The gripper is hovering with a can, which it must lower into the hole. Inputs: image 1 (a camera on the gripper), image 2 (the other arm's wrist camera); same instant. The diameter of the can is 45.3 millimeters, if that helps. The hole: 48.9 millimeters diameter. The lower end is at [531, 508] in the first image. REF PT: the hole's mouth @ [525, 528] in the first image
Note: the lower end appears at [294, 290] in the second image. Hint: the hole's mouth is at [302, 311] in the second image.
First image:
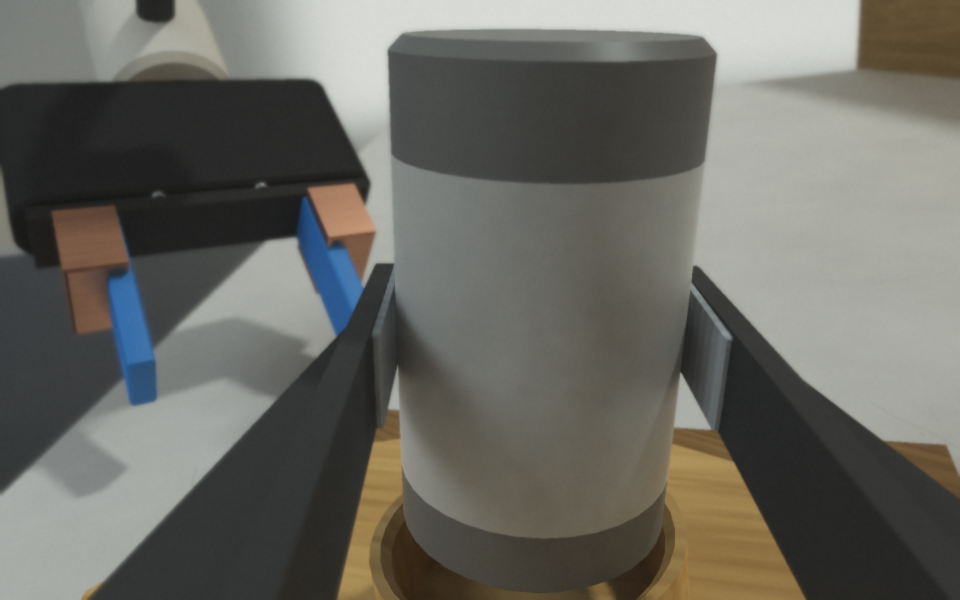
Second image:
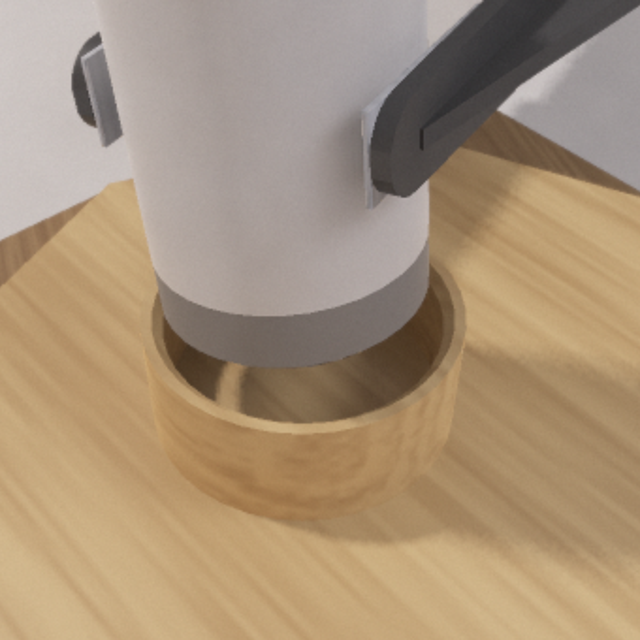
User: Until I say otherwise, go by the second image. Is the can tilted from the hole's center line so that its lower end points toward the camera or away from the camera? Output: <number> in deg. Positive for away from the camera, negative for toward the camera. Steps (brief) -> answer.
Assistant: If it were straight, the can would be seen about 49° from end-on
It's seen about 54° from end-on
Its upper end leans 54 - 49 = 5° away from the camera, so its lower end points toward the camera
So: -5

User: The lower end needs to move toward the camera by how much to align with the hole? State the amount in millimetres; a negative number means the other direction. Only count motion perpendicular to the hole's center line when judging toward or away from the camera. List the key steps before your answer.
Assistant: The second image: lower end at [294, 290], hole at [302, 311]
The first image: lower end at [531, 508], hole at [525, 528]
Let g be the gap along the axis, d the offset away from the second image's camera, and s the offset to the right in the second image
s ≈ -1.3 mm
In the second image it looks 3.5 mm out along the axis: 0.74 g + 0.67 d = 3.5
In the first image it looks 3.3 mm out along the axis: 0.8 g - 0.51 d - 0.3 s = 3.3
Solving: g = 4.1 mm, d = 0.7 mm
So: 0.7

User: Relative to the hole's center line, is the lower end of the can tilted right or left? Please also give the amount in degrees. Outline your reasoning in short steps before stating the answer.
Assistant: Lower end at [294, 290]
30 mm back along its center line: [276, 127]
If it were straight, that would be at [293, 137]
The difference has a component of 17.6 px left
At about 6.69 px/mm, that's 17.6 / 6.69 = 2.6 mm
Its upper end leans asin(2.6 / 30) = 5° that way, so its lower end points right
So: 5° right

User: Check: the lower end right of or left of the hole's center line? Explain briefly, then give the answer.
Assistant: Lower end at [294, 290], hole at [302, 311]
Gap along the axis ≈ 4.1 mm
Pushed straight in, it lands at [295, 308]
Its miss has a component of 7.5 px left
Scale that way ≈ 5.78 px/mm
Offset = 7.5 / 5.78 = 1.3 mm
So: left
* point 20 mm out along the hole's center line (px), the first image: [513, 430]
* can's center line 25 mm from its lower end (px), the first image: [536, 383]
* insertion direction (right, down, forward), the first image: [0.12, 0.94, 0.33]
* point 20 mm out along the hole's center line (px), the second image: [302, 217]
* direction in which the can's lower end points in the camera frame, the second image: [0.11, 0.71, 0.70]
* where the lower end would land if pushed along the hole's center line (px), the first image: [533, 527]
